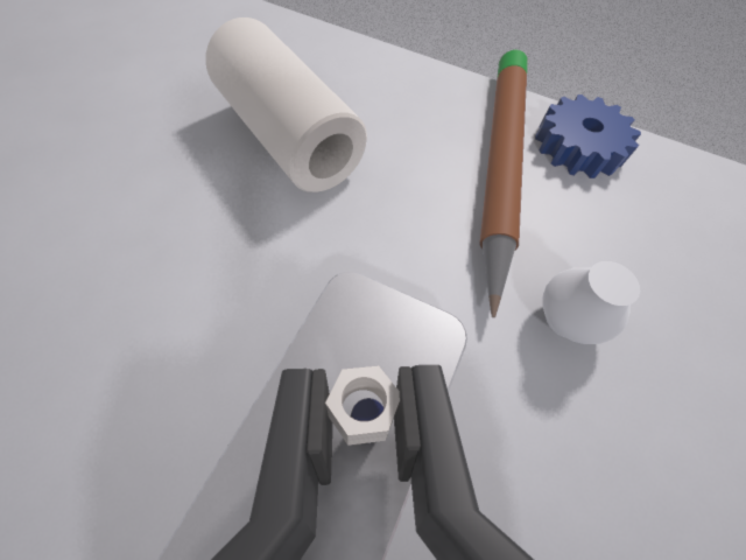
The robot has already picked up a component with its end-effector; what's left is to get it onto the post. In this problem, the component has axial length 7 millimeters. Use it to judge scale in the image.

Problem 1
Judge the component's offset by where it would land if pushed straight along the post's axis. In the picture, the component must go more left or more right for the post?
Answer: More right
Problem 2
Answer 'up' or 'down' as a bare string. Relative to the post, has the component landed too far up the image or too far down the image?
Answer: up
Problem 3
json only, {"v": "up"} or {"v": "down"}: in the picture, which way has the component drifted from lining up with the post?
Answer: {"v": "up"}
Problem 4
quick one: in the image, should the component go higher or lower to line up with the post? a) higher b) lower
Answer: b
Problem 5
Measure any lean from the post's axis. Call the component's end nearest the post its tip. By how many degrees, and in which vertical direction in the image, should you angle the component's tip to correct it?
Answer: 11° up
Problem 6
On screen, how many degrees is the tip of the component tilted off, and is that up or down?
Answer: 11°, down
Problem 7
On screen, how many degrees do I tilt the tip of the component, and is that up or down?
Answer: 11°, up
